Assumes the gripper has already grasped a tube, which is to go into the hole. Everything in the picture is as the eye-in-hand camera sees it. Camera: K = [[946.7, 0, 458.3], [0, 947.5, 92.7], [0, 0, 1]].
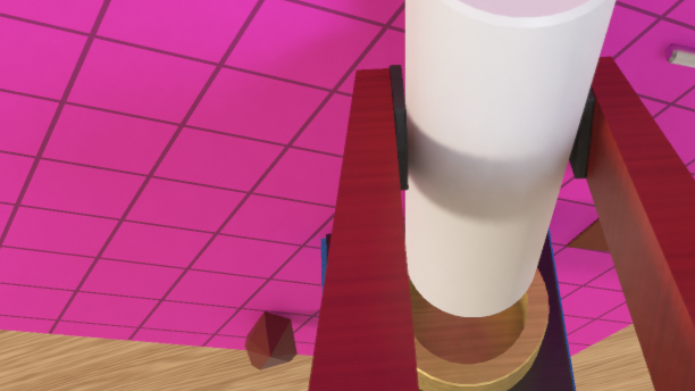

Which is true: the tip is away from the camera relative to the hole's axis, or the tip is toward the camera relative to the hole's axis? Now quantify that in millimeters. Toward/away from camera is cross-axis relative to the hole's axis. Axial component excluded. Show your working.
Tip at (471, 253), hole at (466, 302)
Gap along the axis ≈ 25.6 mm
Pushed straight in, it lands at (465, 296)
Its miss has a component of 5.6 px away from the camera
Scale that way ≈ 3.94 px/mm
Offset = 5.6 / 3.94 = 1.4 mm
Answer: away, 1.4 mm

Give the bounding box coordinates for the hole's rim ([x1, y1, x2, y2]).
[404, 245, 528, 364]

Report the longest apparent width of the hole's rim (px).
124 px

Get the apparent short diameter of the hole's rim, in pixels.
118 px

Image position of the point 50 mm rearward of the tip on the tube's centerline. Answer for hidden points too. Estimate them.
(488, 137)

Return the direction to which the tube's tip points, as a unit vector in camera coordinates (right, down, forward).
[-0.05, 0.55, 0.83]

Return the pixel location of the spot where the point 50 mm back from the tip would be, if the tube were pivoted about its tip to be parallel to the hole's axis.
(488, 137)

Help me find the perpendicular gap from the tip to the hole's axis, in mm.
1.5 mm
